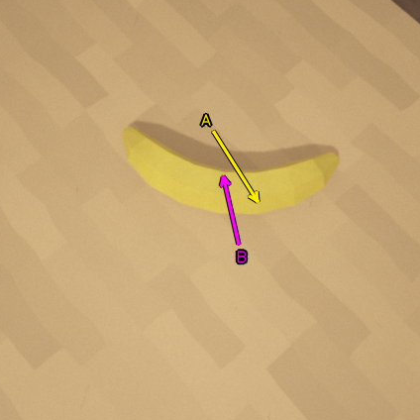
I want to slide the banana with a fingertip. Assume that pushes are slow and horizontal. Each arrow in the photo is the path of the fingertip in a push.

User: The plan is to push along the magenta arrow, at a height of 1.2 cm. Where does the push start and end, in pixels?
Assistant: From (238, 243) to (223, 177)

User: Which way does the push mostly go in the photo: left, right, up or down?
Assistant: up

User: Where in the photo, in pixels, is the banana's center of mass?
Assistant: (224, 178)

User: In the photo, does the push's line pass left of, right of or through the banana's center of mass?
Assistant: Through it

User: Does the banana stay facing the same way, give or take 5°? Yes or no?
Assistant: Yes
